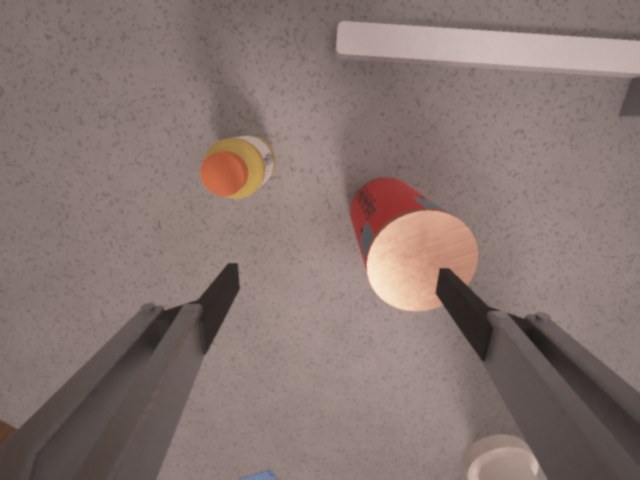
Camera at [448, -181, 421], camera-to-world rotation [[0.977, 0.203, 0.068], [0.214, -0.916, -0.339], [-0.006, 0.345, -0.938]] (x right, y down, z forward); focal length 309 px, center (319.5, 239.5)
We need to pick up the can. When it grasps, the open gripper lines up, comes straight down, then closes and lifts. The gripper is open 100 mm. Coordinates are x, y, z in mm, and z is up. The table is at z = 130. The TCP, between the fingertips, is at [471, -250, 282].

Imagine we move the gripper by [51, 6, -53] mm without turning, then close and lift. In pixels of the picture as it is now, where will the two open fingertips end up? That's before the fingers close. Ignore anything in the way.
[335, 247] and [485, 250]

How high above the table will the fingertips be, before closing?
99 mm

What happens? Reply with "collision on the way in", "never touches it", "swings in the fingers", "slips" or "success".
success

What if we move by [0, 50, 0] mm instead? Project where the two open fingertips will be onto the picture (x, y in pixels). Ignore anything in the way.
[253, 179] and [475, 184]

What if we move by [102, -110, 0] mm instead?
[374, 455] and [528, 459]

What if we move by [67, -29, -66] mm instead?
[345, 287] and [477, 290]

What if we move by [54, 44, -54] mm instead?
[354, 193] and [512, 196]

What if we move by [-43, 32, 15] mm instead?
[137, 205] and [377, 211]

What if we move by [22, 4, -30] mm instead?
[288, 254] and [455, 258]
